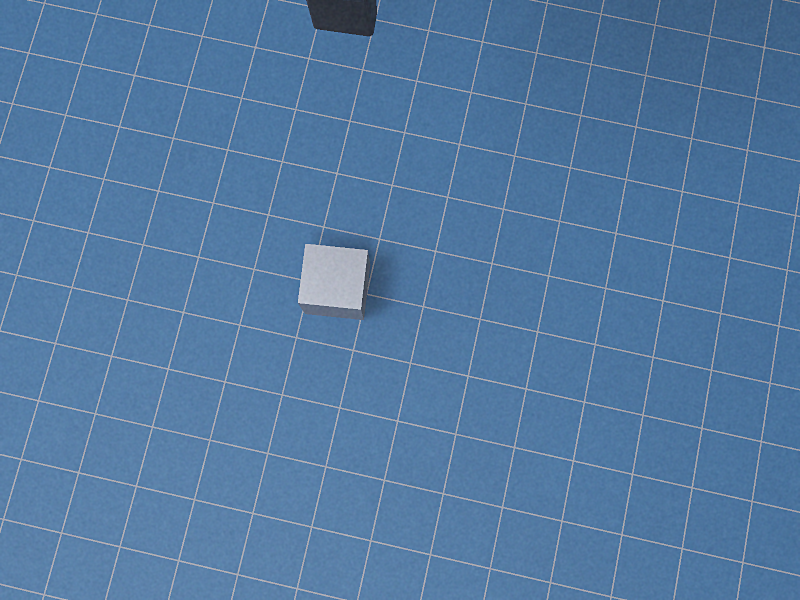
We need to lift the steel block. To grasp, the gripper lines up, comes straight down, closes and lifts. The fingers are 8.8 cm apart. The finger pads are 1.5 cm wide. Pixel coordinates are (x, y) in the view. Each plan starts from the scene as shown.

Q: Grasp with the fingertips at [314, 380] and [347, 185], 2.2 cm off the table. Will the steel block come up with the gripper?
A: Yes

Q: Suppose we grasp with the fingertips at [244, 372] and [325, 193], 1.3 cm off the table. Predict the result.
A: It slips out as the fingers close.

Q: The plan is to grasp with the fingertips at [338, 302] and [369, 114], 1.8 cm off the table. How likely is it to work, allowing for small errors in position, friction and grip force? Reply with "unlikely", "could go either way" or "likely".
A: unlikely

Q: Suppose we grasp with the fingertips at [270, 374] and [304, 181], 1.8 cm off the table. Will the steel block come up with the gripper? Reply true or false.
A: false

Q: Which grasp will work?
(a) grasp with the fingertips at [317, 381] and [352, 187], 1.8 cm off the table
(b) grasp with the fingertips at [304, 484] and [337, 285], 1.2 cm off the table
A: (a)

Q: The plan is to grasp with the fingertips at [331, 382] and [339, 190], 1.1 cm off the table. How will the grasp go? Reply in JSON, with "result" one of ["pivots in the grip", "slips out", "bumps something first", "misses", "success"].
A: {"result": "success"}

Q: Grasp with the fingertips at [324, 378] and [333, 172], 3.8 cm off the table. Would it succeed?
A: No.

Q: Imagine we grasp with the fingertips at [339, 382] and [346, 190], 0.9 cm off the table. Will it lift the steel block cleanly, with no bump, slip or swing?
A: Yes.

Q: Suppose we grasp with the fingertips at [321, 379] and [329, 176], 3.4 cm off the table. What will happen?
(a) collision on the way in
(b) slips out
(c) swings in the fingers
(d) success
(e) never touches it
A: e
